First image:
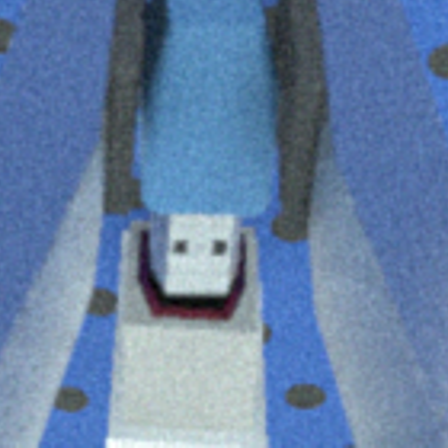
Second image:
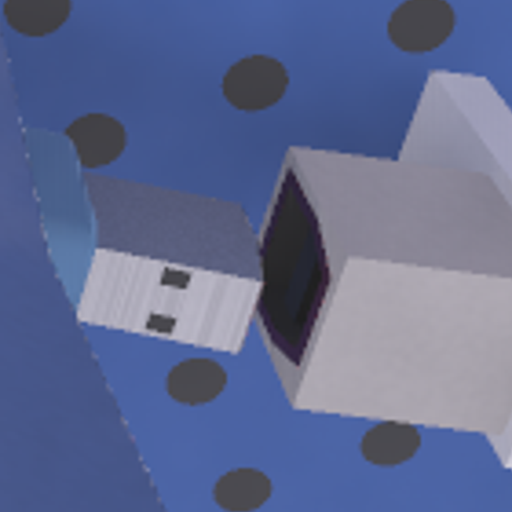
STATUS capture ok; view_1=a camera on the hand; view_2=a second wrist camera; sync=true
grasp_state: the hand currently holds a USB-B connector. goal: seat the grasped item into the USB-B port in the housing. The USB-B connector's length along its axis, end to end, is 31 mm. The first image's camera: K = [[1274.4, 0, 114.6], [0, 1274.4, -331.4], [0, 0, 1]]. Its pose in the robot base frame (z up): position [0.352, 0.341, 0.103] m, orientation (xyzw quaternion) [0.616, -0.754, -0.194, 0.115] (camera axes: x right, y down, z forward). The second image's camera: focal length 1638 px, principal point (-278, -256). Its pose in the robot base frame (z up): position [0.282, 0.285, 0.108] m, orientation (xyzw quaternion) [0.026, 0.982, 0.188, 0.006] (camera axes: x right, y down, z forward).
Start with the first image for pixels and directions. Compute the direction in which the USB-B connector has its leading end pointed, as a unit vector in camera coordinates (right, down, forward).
[-0.03, 0.93, 0.37]
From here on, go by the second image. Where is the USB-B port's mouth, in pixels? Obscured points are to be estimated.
(290, 273)
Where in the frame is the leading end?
(240, 285)
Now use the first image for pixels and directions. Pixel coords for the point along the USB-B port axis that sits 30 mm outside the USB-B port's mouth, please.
(200, 35)
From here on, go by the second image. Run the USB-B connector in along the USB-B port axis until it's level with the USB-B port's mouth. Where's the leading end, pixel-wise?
(301, 293)
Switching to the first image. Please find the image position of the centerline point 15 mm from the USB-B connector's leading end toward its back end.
(202, 136)
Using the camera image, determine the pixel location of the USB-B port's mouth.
(191, 274)
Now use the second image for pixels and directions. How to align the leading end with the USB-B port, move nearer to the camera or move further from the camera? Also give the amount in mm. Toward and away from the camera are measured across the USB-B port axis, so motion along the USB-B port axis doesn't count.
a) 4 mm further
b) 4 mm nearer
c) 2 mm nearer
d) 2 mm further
d
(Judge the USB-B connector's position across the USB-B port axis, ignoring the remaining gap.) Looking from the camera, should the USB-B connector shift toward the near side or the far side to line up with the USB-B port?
Far side
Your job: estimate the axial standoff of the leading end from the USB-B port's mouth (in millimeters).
4
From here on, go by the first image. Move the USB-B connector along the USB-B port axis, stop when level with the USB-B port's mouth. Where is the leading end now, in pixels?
(192, 293)
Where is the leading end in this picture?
(193, 262)
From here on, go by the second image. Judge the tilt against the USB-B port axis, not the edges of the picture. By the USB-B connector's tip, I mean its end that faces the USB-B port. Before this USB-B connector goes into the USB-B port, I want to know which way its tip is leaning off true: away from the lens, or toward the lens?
Toward the lens
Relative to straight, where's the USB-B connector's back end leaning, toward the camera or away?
It's leaning away from the camera.
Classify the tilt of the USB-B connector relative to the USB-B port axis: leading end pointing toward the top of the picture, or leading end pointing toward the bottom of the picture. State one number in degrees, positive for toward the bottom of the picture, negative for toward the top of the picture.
4
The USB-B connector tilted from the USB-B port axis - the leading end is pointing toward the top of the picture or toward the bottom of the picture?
down
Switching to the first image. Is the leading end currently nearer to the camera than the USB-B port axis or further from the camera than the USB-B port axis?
nearer
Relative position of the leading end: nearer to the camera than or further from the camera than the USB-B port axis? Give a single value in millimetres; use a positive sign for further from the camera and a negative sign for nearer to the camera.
-2
